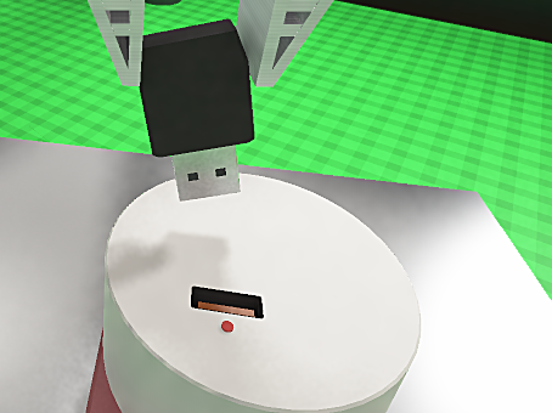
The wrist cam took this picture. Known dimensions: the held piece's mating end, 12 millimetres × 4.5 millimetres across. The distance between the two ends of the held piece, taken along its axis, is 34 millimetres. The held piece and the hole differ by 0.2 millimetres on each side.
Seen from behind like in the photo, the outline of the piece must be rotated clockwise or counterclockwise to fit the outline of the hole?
clockwise
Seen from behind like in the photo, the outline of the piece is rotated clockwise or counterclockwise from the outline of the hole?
counterclockwise
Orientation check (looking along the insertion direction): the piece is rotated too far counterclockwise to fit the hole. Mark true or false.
True
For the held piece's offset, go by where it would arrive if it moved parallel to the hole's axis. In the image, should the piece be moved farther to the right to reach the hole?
Yes
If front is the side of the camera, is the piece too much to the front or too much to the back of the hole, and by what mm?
Too much to the back, 18.6 mm.
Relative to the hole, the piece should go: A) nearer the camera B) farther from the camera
A
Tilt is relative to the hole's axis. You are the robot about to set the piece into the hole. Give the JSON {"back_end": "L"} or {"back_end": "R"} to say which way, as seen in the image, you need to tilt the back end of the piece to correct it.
{"back_end": "R"}
